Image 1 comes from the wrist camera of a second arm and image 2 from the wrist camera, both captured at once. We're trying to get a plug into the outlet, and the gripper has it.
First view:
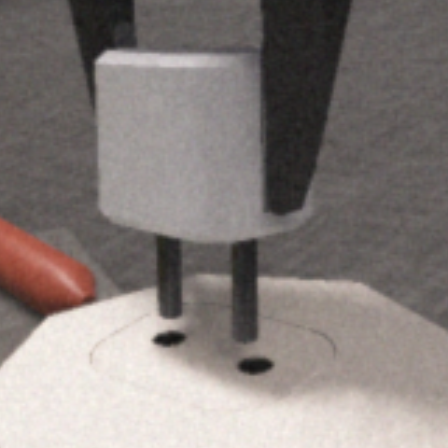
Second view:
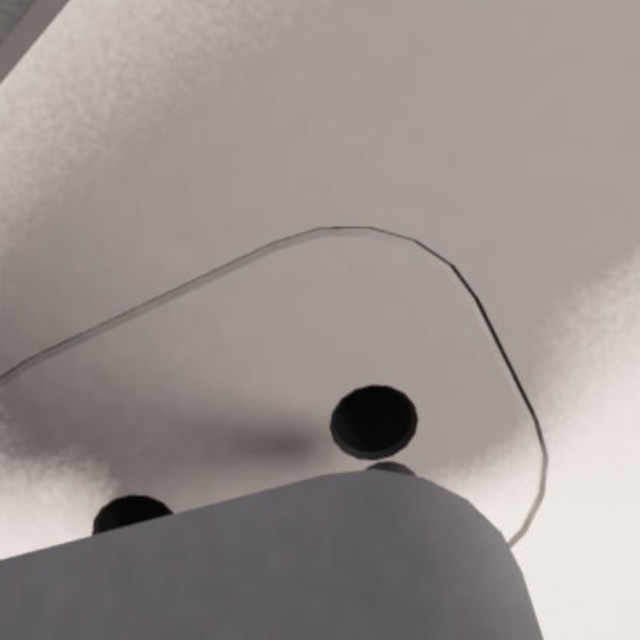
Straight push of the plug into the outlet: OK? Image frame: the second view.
Not yet. Swing the plug's rear end 6 deg to the right and 8 deg away from the viewer, pivoting on its tip. Roll it 8 deg anticlockwise, as seen from its rear end. Then slide it straight in.
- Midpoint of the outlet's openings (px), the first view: (210, 351)
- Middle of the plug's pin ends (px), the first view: (206, 328)
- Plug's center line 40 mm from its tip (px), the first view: (202, 92)
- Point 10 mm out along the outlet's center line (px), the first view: (206, 298)
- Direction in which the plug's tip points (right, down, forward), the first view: [0.02, 0.98, 0.18]
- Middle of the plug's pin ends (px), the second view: (252, 522)
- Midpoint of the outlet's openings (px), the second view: (253, 477)
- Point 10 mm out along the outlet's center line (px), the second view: (263, 577)
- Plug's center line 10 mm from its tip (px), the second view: (243, 616)
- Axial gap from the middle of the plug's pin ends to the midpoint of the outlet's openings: 4 mm
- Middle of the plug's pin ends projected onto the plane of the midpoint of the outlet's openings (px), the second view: (248, 481)
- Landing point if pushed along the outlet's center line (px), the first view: (208, 351)
